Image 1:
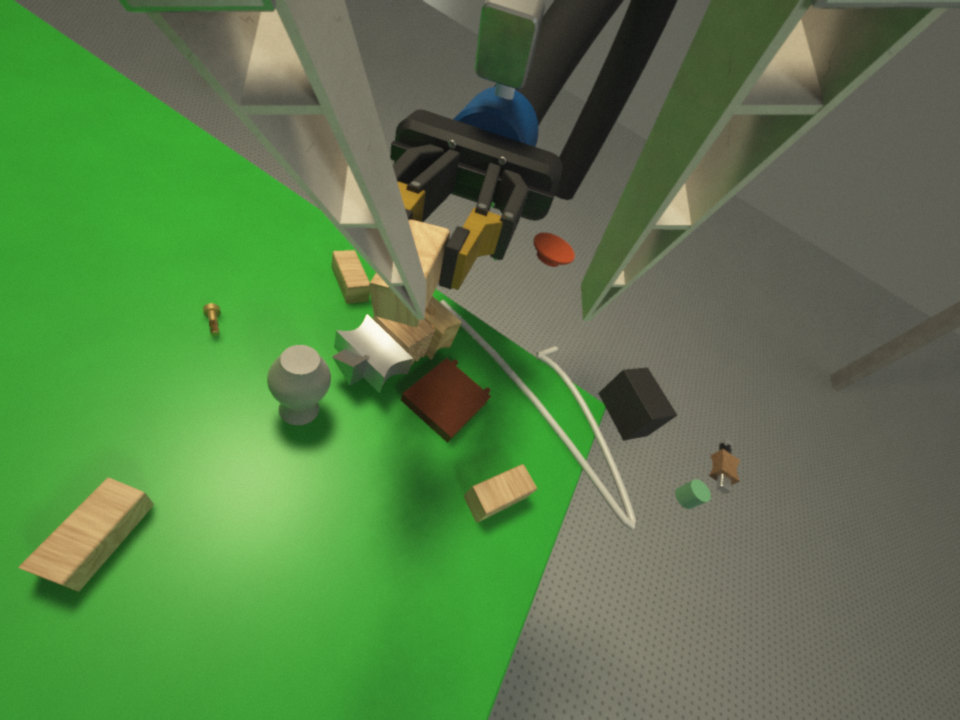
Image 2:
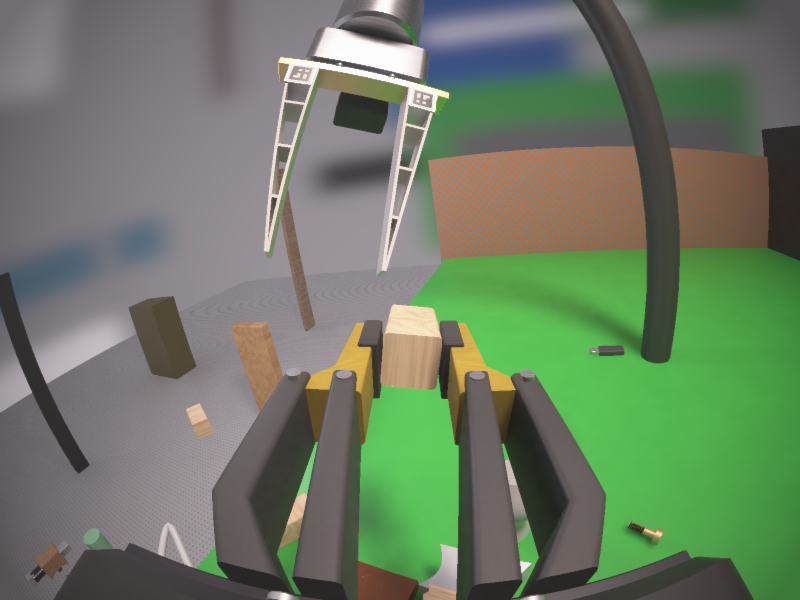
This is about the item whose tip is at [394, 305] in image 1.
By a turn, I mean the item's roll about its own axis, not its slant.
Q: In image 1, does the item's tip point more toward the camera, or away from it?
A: Toward
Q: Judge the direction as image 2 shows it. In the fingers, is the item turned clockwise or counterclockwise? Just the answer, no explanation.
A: Clockwise
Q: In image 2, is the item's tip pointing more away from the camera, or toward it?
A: Away
